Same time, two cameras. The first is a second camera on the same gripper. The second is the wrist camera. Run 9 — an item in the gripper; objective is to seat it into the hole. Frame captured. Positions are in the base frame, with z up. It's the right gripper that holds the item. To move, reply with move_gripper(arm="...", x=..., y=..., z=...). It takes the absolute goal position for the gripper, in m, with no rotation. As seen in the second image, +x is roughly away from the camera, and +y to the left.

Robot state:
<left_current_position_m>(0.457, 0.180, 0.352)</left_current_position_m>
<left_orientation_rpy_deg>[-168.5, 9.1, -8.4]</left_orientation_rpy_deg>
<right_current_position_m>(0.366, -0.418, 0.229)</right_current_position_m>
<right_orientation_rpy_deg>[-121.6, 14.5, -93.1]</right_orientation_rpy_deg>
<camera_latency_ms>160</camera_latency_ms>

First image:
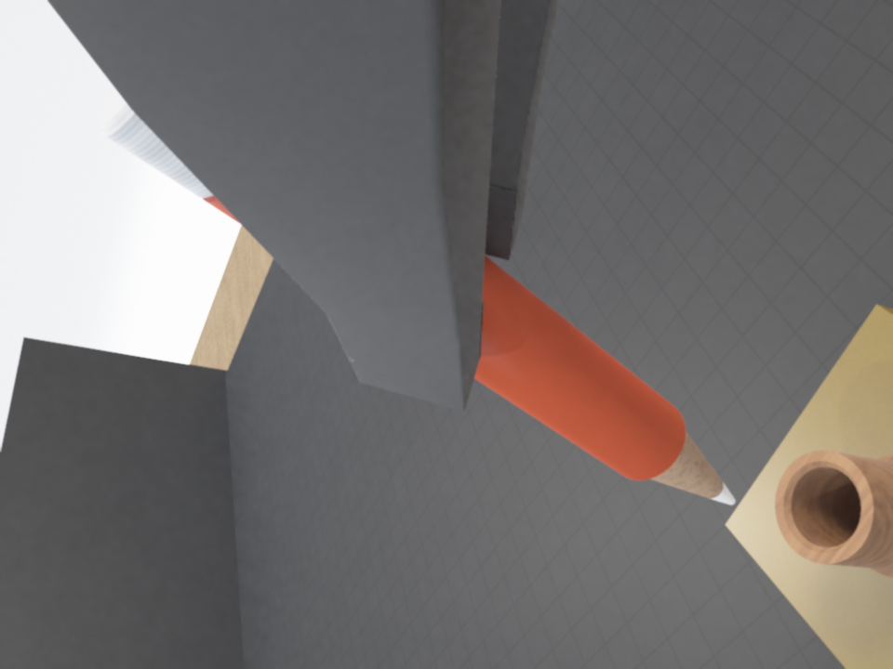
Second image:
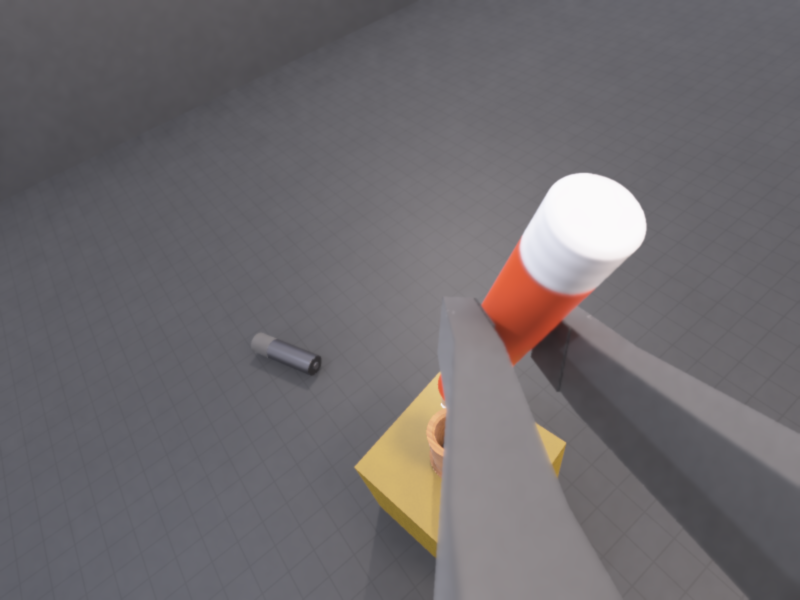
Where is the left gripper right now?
(0.457, 0.180, 0.352)
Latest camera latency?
160 ms
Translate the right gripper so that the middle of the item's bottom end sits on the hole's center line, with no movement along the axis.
move_gripper(arm="right", x=0.369, y=-0.420, z=0.229)
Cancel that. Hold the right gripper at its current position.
move_gripper(arm="right", x=0.366, y=-0.418, z=0.229)
